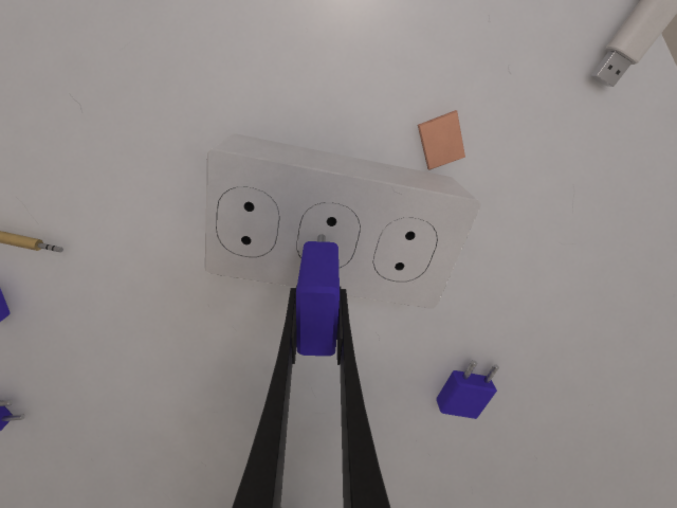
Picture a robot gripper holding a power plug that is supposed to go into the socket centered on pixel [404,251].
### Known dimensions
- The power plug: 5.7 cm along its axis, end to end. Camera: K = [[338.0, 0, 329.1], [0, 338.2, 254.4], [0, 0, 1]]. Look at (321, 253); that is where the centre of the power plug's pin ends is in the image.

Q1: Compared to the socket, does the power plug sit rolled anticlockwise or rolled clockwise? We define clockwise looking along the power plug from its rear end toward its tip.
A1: Anticlockwise
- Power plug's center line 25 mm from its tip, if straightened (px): (320, 279)
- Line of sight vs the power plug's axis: 30 degrees
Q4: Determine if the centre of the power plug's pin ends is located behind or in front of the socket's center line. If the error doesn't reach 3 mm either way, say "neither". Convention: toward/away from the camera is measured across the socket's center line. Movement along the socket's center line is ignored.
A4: In front
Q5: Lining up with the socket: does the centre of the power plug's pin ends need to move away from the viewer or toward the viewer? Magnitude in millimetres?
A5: 9.6 mm away
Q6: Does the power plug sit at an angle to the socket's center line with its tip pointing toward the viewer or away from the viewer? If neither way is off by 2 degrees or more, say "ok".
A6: ok
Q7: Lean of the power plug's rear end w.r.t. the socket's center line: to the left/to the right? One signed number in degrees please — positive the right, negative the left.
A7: -1
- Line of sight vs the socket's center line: 31 degrees
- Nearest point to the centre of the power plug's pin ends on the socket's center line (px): (405, 253)
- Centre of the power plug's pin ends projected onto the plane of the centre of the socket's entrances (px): (321, 251)
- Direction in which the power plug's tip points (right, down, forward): [0.01, -0.50, 0.87]
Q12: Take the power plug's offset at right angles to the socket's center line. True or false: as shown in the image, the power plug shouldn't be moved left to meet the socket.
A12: True
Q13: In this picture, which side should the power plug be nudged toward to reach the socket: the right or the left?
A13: It should be nudged toward the right.
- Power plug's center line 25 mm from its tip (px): (319, 280)
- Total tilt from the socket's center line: 1 degree
